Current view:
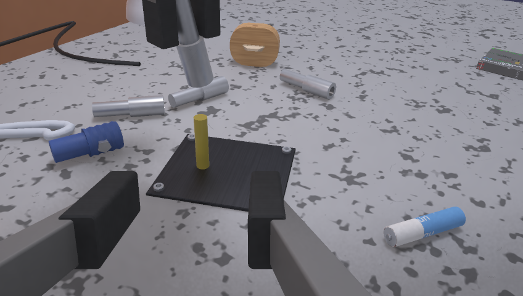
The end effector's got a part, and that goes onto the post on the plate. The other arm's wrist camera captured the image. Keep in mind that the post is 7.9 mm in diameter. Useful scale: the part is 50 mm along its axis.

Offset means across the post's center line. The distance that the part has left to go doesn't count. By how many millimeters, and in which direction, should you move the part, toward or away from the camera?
2.2 mm toward the camera
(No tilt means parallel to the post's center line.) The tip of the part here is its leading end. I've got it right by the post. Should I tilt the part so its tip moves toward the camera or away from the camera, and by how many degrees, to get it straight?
Tip toward the camera, 9°
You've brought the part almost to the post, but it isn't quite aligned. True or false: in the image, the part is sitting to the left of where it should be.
False
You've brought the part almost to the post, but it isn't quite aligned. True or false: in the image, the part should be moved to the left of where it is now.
True
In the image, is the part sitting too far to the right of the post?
Yes
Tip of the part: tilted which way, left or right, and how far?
11° to the right
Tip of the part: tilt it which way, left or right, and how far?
11° to the left
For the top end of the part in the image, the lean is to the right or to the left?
left
